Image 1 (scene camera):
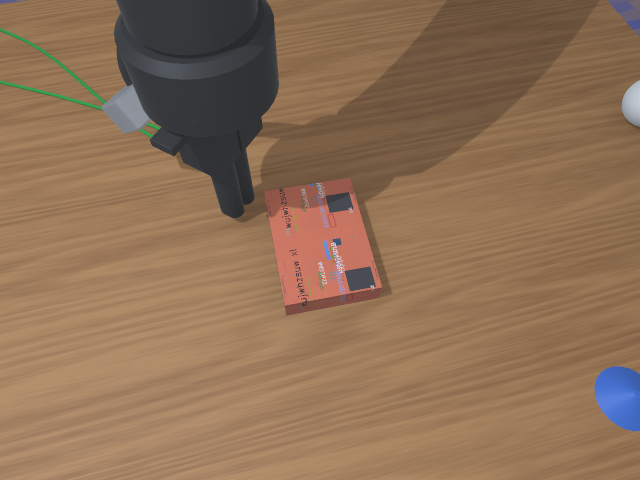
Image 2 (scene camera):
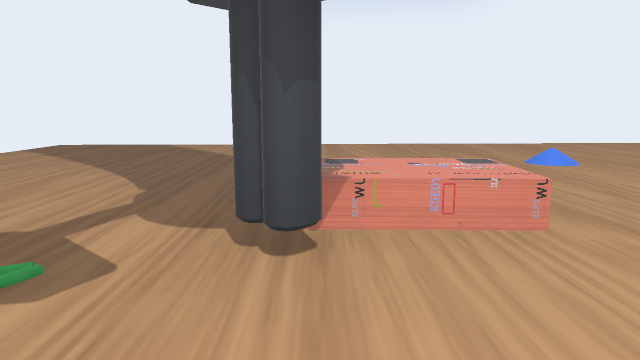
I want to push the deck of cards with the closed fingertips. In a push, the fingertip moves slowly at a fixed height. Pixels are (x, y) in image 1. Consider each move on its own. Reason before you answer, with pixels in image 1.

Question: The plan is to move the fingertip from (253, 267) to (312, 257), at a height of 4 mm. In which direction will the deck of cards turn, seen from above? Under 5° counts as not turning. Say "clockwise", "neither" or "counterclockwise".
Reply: Center of mass: (319, 243)
Looking along the push, its line passes 8 mm right of the center of mass.
Pushing on the right turns it counterclockwise.
Answer: counterclockwise

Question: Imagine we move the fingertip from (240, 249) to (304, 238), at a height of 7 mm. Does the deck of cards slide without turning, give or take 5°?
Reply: Center of mass: (319, 243)
Looking along the push, its line passes 8 mm left of the center of mass.
Pushing on the left turns it clockwise.
Answer: No

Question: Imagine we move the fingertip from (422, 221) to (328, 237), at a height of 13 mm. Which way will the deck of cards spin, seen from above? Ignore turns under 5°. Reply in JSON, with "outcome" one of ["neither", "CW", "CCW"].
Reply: Center of mass: (319, 243)
Looking along the push, its line passes 2 mm right of the center of mass.
That leaves almost no lever to turn it.
Answer: {"outcome": "neither"}
